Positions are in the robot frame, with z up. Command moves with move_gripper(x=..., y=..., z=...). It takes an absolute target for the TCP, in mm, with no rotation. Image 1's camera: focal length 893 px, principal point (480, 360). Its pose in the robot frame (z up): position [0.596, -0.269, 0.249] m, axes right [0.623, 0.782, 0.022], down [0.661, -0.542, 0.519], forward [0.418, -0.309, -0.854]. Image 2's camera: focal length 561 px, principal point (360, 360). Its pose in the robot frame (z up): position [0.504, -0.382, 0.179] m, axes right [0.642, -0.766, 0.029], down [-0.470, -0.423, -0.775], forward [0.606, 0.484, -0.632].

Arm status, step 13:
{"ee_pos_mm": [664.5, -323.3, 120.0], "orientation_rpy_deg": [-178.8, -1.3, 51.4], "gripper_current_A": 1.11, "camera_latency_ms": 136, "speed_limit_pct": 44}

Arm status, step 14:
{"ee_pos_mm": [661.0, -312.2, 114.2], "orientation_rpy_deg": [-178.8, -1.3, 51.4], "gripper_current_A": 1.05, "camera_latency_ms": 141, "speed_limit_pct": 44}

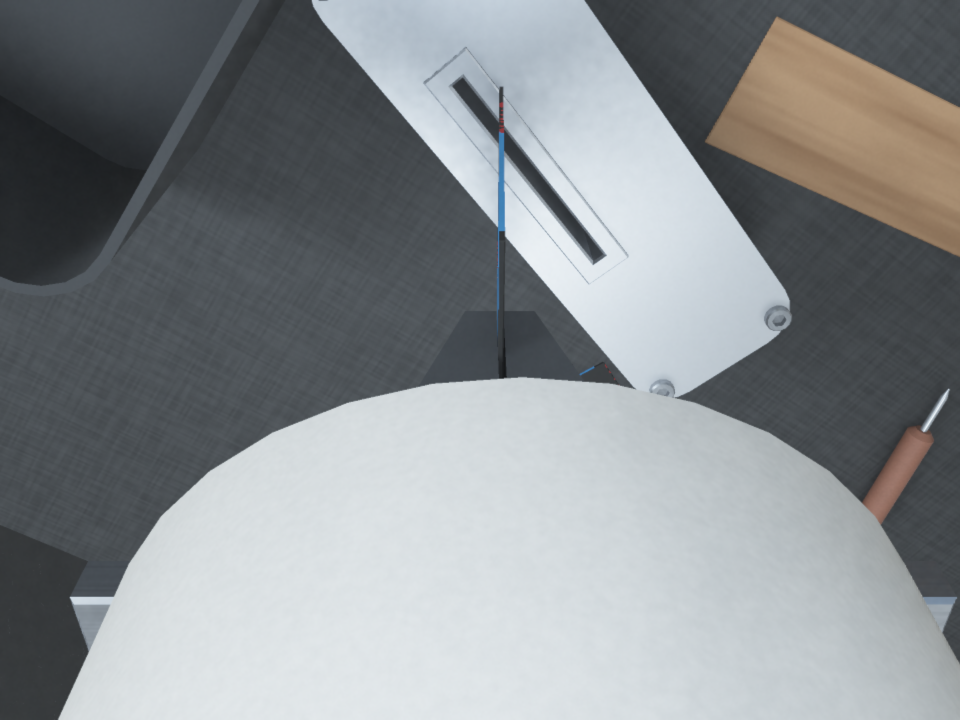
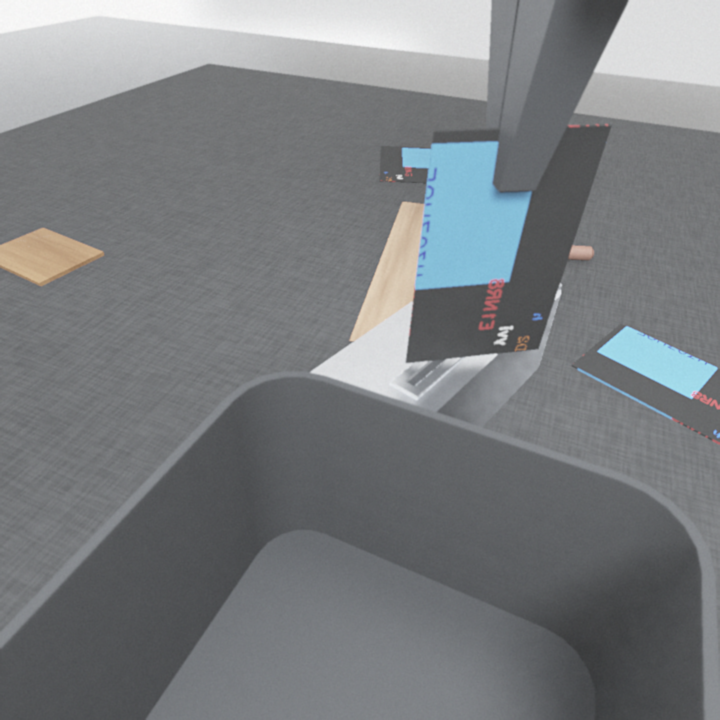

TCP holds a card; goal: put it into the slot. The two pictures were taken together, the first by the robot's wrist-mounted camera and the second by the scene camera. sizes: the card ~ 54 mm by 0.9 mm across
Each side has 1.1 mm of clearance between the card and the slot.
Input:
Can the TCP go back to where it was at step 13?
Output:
move_gripper(x=664.5, y=-323.3, z=120.0)
